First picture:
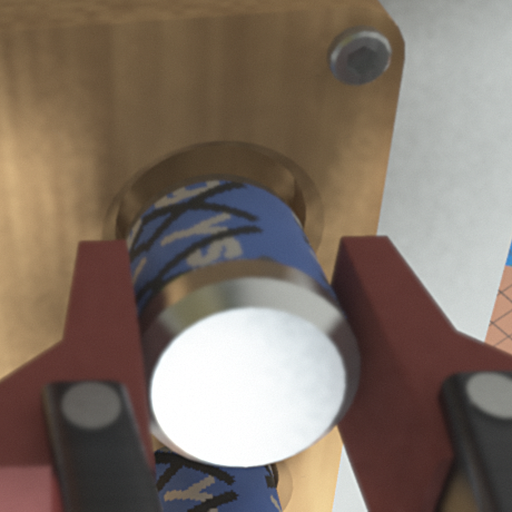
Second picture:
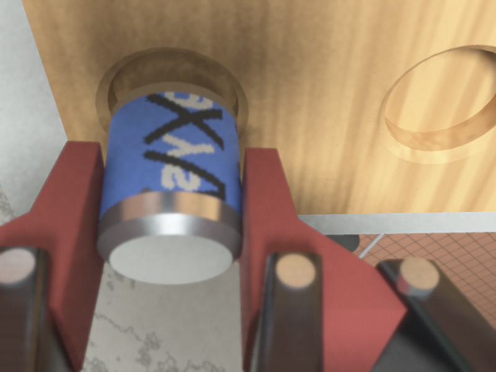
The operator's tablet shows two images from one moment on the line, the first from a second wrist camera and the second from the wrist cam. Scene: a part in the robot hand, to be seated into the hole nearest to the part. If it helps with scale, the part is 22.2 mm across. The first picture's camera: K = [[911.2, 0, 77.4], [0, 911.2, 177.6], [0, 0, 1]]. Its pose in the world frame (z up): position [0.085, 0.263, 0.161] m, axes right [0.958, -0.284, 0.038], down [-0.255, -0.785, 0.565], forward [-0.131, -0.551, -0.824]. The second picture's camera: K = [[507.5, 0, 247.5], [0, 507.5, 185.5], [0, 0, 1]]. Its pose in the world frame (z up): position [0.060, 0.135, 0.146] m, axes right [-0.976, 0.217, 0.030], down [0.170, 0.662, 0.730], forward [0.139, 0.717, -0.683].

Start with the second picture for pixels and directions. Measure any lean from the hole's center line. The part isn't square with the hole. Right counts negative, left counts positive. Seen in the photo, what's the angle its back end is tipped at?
-4°
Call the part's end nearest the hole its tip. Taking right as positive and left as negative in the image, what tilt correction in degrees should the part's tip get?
4°
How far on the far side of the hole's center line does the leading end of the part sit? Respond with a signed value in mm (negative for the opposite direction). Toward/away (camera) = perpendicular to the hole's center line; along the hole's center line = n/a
-1
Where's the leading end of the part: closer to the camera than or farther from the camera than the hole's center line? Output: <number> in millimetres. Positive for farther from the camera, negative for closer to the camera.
-1
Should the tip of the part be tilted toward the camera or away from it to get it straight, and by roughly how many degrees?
Away from the camera, 10°
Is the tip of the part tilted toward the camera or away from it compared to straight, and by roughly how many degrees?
Toward the camera, 10°
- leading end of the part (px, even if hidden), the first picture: (210, 249)
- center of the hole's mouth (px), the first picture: (212, 235)
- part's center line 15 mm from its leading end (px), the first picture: (228, 315)
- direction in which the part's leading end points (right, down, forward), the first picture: [0.01, -0.40, 0.91]
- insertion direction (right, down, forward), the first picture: [-0.04, -0.56, 0.82]
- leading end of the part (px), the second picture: (175, 117)
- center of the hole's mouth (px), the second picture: (173, 113)
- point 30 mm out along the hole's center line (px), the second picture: (158, 246)
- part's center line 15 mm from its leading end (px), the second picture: (173, 187)
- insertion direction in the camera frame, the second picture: [-0.03, -0.73, 0.68]
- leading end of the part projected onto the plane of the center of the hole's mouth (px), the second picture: (175, 110)
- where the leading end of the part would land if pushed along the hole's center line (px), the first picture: (208, 239)
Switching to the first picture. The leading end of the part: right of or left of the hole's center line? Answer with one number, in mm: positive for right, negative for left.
-1
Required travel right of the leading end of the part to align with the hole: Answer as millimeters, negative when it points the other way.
1
